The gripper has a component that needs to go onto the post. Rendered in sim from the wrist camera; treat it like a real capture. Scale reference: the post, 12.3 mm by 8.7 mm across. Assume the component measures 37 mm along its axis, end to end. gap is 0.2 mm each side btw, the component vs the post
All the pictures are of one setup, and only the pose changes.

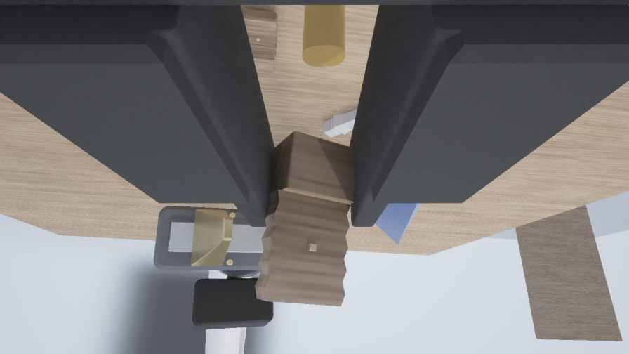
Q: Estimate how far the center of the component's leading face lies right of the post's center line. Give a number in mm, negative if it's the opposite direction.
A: -1.6

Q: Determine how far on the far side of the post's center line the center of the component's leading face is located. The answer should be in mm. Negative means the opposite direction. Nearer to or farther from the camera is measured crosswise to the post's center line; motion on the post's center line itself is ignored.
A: 0.6

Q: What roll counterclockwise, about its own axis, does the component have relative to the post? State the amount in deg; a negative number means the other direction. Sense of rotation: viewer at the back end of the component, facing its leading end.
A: -33

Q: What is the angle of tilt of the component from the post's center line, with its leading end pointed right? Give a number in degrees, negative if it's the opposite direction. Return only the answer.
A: 4

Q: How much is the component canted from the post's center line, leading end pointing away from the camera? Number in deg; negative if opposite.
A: -4
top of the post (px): [323, 56]
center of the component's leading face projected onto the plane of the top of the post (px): [317, 57]
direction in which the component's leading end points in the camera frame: [0.09, -0.95, 0.30]

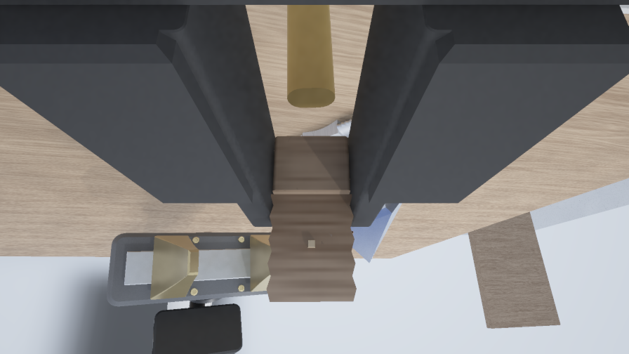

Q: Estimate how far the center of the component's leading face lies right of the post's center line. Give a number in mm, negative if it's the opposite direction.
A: -0.3

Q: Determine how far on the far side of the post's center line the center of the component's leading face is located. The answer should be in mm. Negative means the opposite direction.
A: 4.8

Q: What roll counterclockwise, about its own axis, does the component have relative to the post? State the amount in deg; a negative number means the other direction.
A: 0

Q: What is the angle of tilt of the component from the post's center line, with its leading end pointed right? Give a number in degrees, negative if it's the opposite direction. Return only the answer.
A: 2

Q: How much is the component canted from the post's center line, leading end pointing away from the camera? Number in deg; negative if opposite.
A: -2
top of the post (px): [311, 98]
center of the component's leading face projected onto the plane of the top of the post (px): [310, 108]
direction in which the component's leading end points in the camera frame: [0.00, -0.94, 0.34]

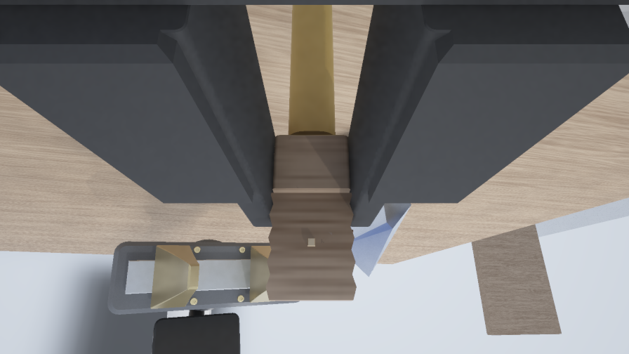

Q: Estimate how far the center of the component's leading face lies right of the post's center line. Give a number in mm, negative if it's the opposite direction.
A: 0.0

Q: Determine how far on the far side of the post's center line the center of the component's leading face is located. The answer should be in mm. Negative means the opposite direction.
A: 0.0

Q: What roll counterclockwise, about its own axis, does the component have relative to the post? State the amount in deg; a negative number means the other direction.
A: 0

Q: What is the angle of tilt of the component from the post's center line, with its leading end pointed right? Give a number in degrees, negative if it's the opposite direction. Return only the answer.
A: 0

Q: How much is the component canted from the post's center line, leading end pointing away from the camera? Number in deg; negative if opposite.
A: 0
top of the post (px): [311, 139]
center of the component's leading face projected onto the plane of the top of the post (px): [311, 139]
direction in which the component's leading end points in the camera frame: [0.00, -0.93, 0.36]

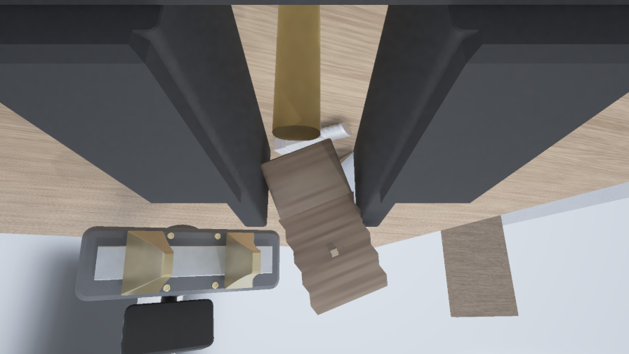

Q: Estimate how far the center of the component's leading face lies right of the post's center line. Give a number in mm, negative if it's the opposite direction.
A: -0.1

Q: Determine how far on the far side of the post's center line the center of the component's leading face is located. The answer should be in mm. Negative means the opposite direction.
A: 0.0

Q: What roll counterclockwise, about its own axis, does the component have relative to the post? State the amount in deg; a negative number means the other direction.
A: 4

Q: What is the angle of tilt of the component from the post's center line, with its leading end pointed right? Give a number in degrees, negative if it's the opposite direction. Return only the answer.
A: -22

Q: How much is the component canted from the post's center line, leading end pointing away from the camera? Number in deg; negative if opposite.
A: -14
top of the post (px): [296, 133]
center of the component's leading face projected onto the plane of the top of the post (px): [296, 133]
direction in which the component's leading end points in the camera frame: [-0.36, -0.93, 0.06]
